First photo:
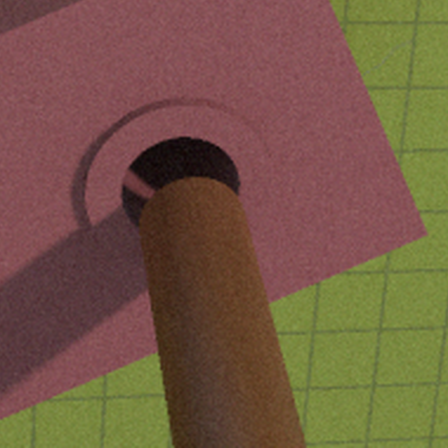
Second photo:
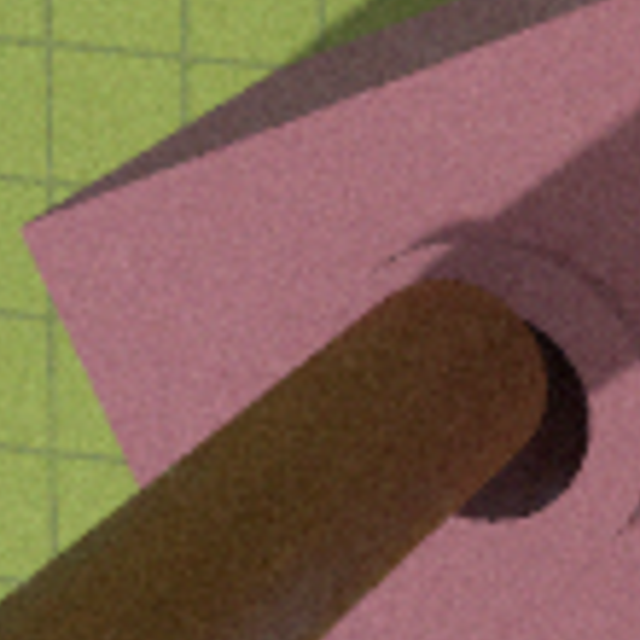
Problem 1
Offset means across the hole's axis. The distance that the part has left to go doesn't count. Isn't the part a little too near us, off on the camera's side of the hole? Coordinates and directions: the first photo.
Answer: No

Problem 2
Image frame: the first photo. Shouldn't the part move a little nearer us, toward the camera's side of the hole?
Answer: Yes
